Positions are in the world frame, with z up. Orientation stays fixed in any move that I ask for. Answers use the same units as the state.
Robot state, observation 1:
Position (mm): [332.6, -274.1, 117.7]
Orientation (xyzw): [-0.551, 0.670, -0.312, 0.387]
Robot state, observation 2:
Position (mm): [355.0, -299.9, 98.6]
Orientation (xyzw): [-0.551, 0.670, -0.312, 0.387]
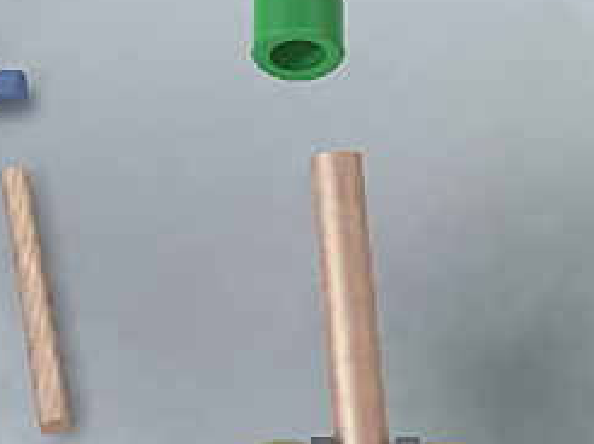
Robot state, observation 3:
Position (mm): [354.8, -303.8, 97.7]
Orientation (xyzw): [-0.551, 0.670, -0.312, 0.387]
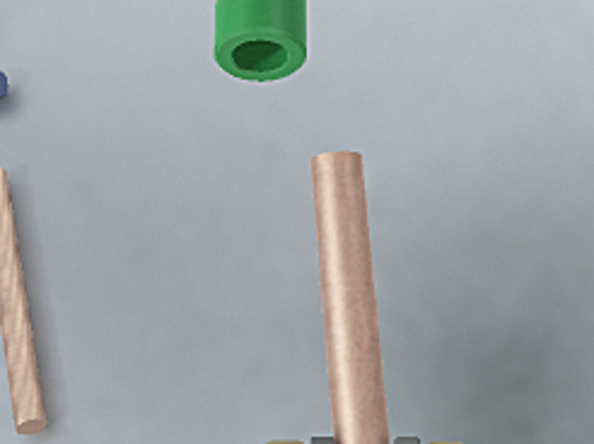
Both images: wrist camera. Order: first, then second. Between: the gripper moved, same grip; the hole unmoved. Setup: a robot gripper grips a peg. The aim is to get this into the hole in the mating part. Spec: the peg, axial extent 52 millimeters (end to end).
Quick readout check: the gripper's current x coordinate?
354.8 mm
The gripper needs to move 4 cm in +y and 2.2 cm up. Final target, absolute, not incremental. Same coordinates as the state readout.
[354.8, -263.8, 119.7]
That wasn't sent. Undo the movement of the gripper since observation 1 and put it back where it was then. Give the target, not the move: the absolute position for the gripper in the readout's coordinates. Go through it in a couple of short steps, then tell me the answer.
Now at [354.8, -303.8, 97.7]
Move by [-22.2, 29.7, 20.0]
x: 354.8 - 22.2 = 332.6
y: -303.8 + 29.7 = -274.1
z: 97.7 + 20.0 = 117.7
So: [332.6, -274.1, 117.7]
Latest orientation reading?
[-0.551, 0.670, -0.312, 0.387]
